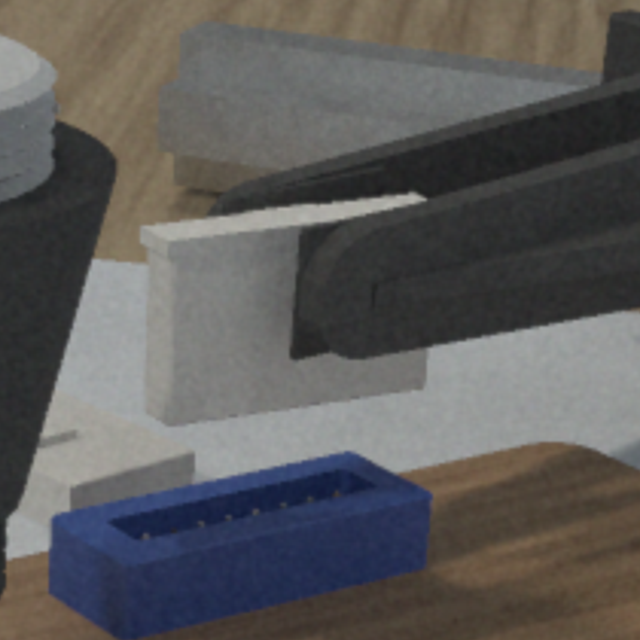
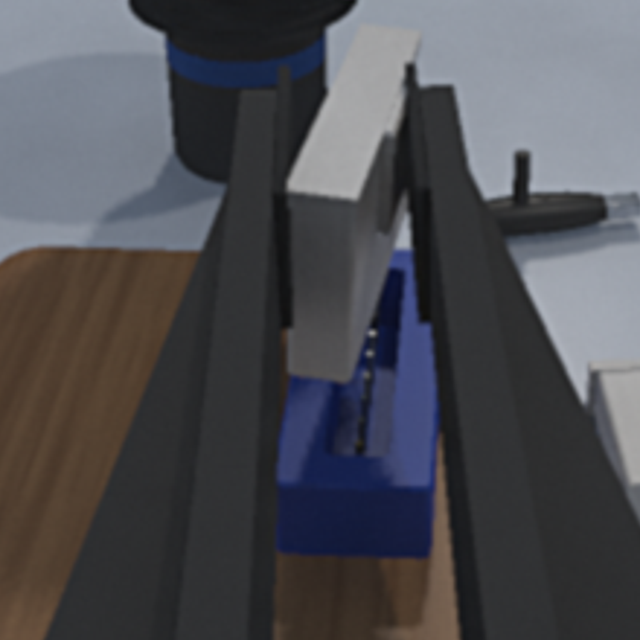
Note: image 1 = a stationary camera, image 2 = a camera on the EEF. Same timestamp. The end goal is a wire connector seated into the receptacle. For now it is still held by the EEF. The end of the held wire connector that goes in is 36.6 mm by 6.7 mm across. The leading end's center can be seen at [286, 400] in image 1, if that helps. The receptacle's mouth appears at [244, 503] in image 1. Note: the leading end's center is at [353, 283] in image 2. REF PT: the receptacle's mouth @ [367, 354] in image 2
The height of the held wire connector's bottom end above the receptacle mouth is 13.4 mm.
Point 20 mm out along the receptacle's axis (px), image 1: [254, 352]
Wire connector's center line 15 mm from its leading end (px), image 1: [291, 283]
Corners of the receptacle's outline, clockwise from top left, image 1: [103, 520], [344, 468], [380, 487], [137, 541]
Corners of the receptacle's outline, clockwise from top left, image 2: [349, 266], [406, 268], [389, 456], [322, 454]
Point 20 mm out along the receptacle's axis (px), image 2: [366, 213]
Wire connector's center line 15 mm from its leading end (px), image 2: [357, 170]
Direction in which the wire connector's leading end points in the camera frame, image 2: [-0.05, 0.85, 0.53]
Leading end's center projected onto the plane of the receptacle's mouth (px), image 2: [354, 376]
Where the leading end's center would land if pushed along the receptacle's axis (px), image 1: [279, 500]
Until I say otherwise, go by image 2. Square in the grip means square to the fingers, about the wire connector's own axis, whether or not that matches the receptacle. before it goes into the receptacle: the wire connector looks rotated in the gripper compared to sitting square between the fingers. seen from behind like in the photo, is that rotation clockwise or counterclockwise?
clockwise
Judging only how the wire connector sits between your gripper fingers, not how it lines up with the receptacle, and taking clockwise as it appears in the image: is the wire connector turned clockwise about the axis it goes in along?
Yes
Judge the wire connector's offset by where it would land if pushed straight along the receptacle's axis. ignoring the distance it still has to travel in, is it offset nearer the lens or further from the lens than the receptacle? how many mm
nearer the lens, 4 mm
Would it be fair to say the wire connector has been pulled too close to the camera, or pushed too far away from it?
pulled
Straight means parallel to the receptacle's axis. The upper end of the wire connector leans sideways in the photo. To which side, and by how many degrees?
Right, 2.3°
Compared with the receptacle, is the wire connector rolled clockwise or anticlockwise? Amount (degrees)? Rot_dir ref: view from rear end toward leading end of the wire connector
7.0° clockwise
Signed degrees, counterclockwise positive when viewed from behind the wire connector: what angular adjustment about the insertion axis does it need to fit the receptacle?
+7.0
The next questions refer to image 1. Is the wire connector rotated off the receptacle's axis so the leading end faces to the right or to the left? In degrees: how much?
1.4° right
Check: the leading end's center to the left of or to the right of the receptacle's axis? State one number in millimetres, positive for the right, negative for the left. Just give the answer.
4
